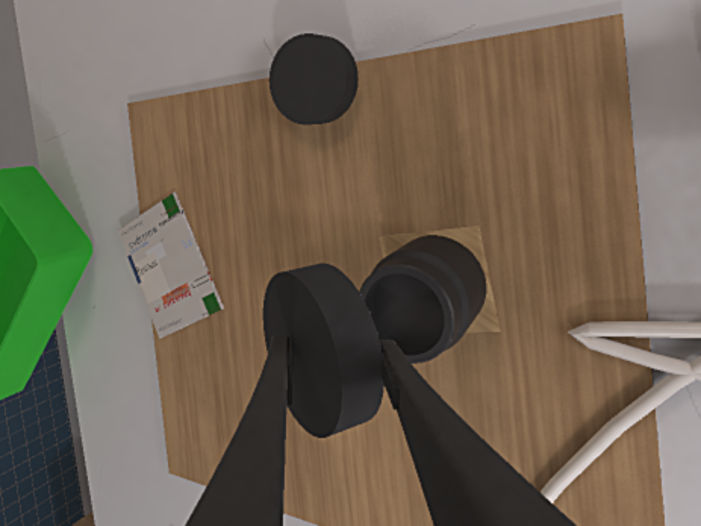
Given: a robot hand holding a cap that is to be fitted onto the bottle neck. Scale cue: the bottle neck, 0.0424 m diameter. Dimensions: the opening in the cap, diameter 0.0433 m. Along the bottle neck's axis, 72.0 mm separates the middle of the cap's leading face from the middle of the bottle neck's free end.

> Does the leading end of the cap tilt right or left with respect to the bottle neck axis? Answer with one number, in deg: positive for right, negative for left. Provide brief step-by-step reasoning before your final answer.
Leading end at (337, 340)
10 mm back along its center line: (309, 349)
If it were straight, that would be at (323, 352)
The difference has a component of 16.7 px left
At about 3.08 px/mm, that's 16.7 / 3.08 = 5.4 mm
Its tail end leans asin(5.4 / 10) = 33° that way, so its leading end points right
Answer: +33

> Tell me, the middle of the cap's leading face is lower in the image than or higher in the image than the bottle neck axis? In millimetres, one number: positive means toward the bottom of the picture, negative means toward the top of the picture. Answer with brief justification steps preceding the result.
Leading end at (337, 340), bottle neck at (403, 314)
Gap along the axis ≈ 72.0 mm
Pushed straight on, it lands at (410, 281)
Its miss has a component of 34.3 px toward the top of the picture
Scale that way ≈ 2.34 px/mm
Offset = 34.3 / 2.34 = 14.7 mm
Answer: -14.7

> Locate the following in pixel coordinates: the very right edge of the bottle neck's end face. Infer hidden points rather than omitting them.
(451, 323)

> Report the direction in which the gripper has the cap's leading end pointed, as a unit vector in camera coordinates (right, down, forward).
[0.89, -0.11, 0.44]

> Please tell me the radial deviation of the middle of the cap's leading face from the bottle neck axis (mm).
15.0
